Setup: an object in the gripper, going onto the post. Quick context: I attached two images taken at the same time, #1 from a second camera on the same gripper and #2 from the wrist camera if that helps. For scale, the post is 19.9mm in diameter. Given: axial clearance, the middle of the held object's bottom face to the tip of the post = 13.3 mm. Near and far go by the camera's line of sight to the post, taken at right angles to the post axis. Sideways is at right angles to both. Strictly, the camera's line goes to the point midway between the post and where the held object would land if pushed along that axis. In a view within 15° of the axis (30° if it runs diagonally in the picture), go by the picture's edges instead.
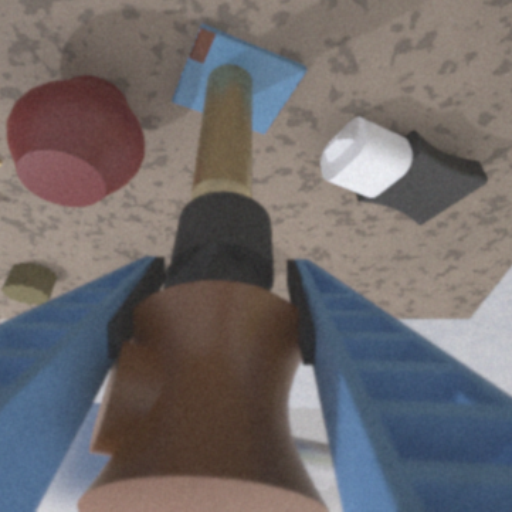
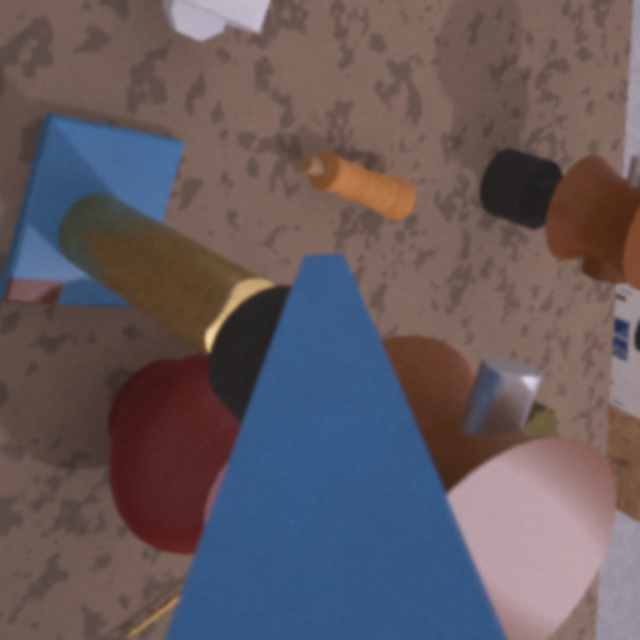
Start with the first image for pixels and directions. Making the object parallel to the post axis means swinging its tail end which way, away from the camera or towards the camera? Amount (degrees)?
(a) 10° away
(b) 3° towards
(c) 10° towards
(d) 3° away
a
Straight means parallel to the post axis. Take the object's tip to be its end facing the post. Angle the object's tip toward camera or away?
toward
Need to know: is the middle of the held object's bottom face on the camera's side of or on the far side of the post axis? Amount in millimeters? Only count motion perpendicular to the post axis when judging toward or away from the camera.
4.4 mm to the camera's side
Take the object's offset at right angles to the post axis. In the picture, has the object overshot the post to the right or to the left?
It has overshot to the right.
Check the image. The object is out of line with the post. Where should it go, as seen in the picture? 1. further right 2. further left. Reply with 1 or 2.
2
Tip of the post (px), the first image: x=221, y=198
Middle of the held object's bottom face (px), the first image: x=225, y=225
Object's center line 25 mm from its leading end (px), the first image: x=219, y=299
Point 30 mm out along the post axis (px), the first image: x=214, y=285
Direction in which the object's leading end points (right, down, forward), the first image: [0.05, -0.61, 0.79]
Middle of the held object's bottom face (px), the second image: x=270, y=348
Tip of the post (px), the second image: x=245, y=323
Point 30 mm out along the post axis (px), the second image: x=345, y=385
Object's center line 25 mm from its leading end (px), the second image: x=341, y=414
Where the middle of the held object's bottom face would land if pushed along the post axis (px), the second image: x=228, y=322
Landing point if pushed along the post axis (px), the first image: x=227, y=190
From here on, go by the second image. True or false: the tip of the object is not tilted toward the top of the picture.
False
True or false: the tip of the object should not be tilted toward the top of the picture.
True
